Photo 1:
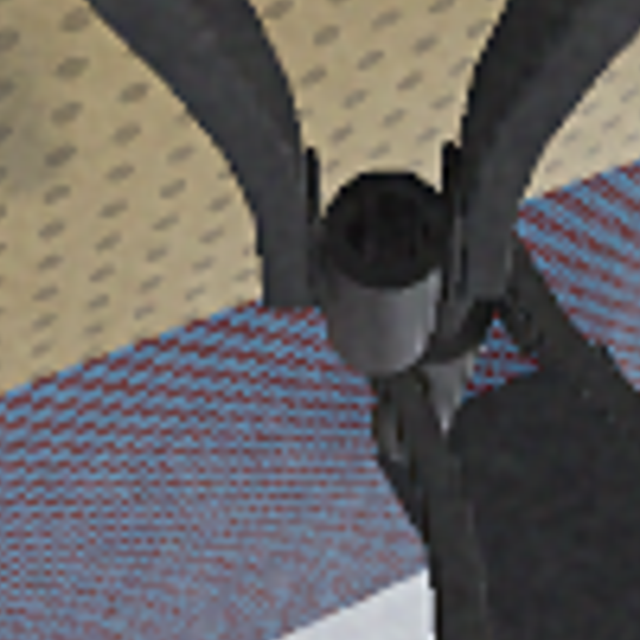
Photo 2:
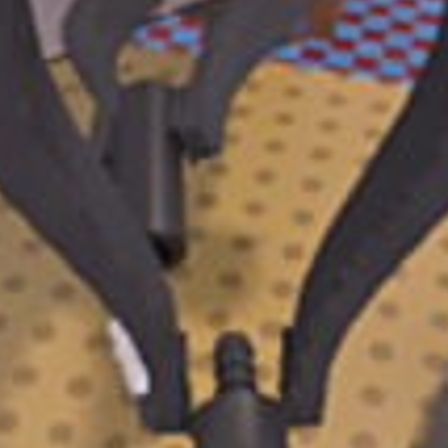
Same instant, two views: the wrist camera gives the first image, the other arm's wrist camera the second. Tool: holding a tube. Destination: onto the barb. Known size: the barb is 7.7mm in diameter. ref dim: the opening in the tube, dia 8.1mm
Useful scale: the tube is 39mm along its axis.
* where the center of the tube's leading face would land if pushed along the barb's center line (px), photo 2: (153, 332)
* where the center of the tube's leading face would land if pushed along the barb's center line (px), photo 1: (374, 353)
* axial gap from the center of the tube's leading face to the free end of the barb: 16 mm
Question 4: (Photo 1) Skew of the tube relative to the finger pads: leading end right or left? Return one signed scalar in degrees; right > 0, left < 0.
0.0
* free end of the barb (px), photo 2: (232, 339)
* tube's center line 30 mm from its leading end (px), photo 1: (385, 255)
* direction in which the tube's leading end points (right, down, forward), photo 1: [-0.07, 0.25, 0.96]
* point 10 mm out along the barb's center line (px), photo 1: (452, 268)
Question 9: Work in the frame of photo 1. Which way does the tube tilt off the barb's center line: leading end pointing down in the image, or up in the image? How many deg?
down, 0.8°
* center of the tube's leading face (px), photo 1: (377, 325)
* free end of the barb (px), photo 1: (446, 287)
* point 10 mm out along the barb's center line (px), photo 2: (228, 291)
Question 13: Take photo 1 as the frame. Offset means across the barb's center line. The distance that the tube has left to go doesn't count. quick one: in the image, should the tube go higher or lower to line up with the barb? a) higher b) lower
a
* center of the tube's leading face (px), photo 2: (151, 254)
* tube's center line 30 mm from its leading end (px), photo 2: (149, 132)
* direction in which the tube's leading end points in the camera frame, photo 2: [0.09, 0.89, -0.45]
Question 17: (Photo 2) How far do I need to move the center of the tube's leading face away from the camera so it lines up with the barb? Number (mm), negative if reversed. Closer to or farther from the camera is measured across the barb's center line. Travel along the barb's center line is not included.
4
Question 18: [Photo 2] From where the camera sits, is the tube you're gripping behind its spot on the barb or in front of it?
In front
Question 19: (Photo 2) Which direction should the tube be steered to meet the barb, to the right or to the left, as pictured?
It should be steered to the right.
